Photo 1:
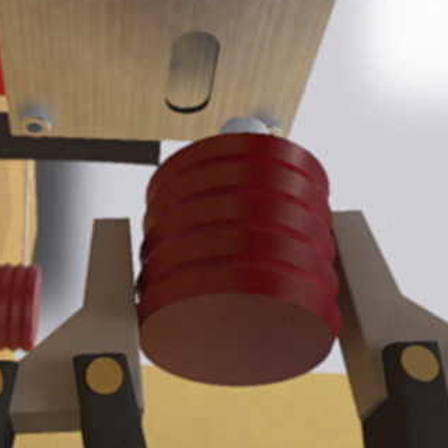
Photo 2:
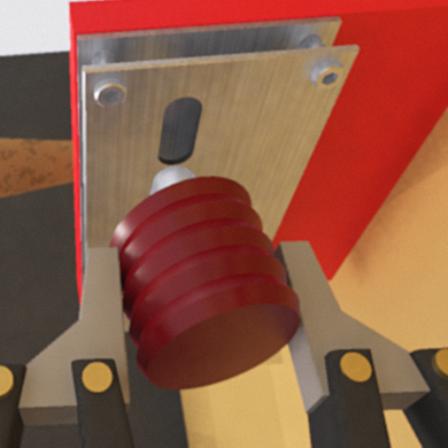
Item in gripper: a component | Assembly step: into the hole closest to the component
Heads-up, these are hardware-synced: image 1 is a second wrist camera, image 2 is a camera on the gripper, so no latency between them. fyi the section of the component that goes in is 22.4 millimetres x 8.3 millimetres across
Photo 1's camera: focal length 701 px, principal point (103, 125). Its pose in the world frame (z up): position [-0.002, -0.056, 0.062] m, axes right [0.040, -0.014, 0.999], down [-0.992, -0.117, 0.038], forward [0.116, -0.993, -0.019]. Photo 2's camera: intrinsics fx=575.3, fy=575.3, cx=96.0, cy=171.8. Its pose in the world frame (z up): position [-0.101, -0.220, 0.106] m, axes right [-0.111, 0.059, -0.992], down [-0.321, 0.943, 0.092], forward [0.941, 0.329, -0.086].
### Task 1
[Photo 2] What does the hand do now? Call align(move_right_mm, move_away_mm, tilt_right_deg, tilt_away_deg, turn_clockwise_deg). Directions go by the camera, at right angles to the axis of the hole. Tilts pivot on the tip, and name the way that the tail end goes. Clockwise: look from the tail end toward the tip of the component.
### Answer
align(6.4, 2.0, -5, -1, -5)

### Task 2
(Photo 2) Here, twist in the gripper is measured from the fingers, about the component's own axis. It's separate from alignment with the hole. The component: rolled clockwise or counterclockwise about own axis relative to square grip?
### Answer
Clockwise
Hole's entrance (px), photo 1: (191, 75)
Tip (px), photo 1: (234, 153)
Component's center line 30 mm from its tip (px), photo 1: (232, 321)
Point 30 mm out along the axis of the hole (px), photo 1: (198, 214)
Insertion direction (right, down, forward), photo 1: [0.04, -0.78, 0.62]
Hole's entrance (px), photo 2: (179, 133)
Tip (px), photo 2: (165, 197)
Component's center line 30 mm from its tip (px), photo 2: (214, 331)
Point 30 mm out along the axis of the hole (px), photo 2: (212, 245)
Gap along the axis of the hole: 18 mm
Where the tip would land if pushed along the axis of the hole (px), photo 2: (150, 135)
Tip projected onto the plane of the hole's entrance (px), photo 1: (227, 77)
